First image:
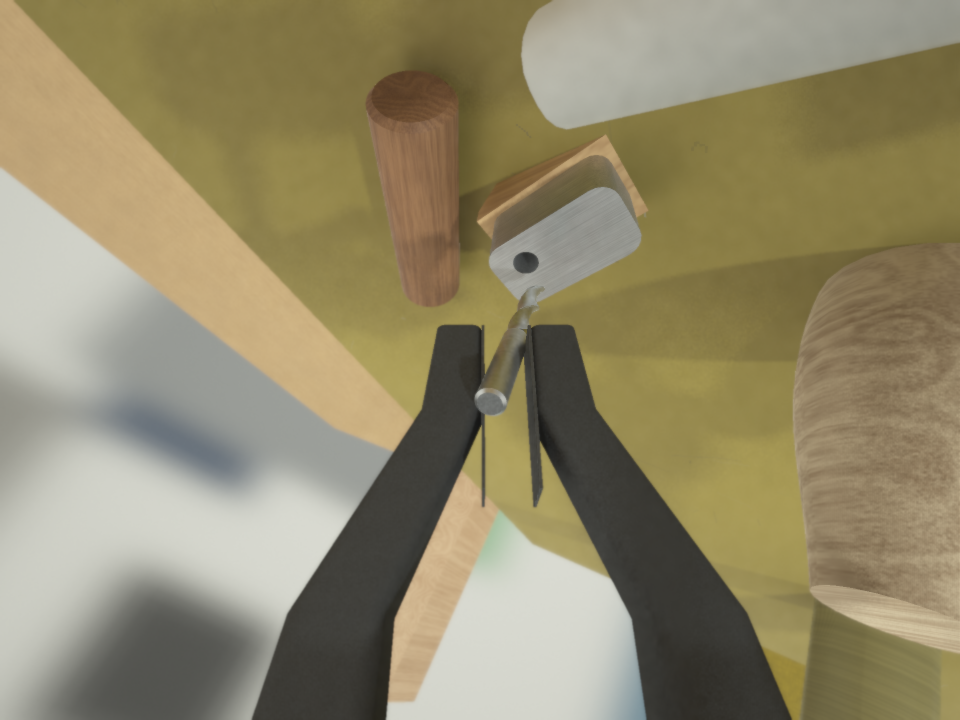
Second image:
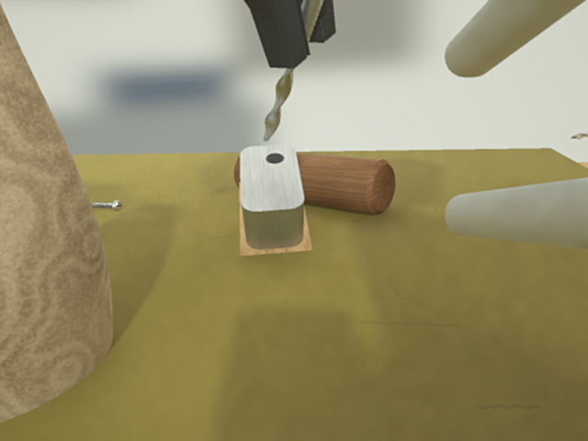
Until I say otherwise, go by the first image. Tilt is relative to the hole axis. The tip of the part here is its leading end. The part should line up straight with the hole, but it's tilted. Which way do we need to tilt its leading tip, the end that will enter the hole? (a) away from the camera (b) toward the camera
b
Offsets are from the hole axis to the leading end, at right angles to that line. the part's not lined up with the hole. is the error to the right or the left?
to the right
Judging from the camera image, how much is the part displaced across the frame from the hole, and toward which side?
2.9 mm toward the right
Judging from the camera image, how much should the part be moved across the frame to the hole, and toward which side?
2.9 mm toward the left
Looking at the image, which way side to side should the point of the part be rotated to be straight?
Left
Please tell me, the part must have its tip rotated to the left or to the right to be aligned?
To the left.
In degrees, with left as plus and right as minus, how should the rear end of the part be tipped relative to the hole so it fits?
-7°
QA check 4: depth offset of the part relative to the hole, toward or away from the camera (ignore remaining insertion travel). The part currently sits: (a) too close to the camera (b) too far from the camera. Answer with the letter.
b
